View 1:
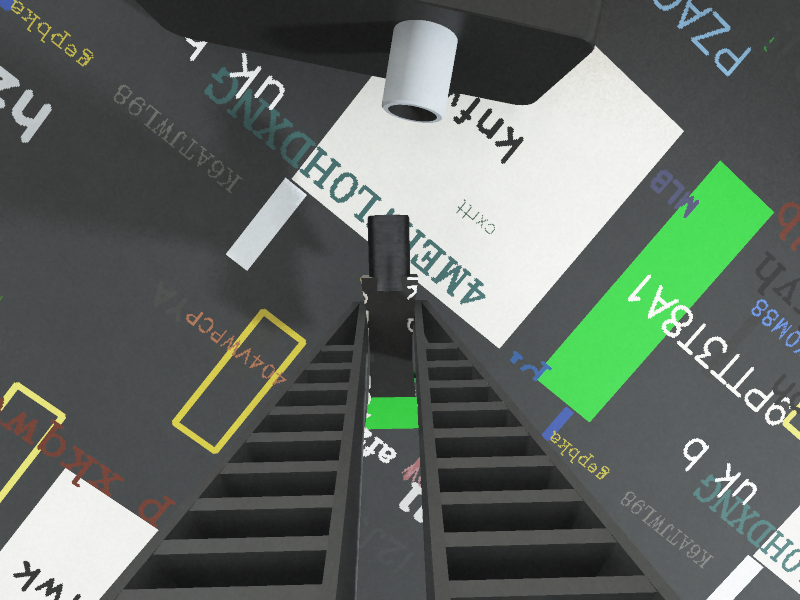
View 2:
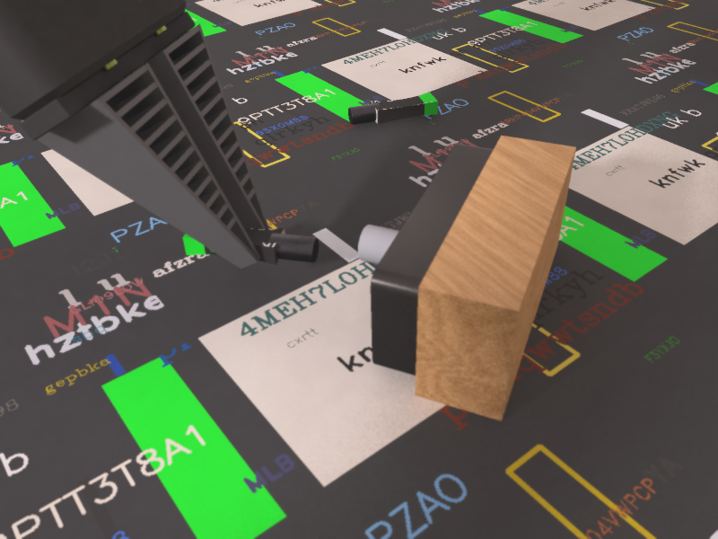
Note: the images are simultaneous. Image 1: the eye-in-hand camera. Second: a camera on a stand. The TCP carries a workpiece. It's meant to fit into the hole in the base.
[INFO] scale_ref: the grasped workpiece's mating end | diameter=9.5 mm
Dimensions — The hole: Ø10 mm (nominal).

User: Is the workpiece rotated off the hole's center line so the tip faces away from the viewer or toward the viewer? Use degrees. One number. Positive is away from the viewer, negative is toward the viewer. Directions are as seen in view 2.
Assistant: 9

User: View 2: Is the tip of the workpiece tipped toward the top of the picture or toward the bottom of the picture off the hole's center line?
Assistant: up

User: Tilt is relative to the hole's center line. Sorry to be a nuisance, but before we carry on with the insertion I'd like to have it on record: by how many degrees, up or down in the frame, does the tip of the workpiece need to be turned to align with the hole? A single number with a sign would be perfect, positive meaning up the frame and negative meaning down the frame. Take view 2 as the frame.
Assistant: -7°

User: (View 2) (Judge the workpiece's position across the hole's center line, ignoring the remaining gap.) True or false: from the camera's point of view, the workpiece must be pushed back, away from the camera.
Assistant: False

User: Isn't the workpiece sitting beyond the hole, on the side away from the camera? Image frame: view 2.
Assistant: Yes

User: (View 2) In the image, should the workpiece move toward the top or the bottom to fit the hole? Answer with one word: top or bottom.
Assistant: top

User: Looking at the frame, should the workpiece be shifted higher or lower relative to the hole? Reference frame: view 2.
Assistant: Higher
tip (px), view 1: (388, 215)
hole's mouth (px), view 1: (412, 113)
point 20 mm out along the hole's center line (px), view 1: (395, 213)
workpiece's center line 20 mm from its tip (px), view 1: (390, 303)
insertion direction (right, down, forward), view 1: [0.17, -0.98, -0.12]
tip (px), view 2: (315, 250)
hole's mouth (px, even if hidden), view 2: (364, 242)
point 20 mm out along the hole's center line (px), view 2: (312, 230)
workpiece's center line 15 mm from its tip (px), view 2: (276, 246)
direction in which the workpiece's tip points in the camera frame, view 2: [0.98, 0.11, -0.18]
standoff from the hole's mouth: 20.2 mm
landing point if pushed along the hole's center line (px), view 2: (366, 262)
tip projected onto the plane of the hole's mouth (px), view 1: (403, 124)

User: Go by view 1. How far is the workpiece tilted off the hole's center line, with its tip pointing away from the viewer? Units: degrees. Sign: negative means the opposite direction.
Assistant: 0
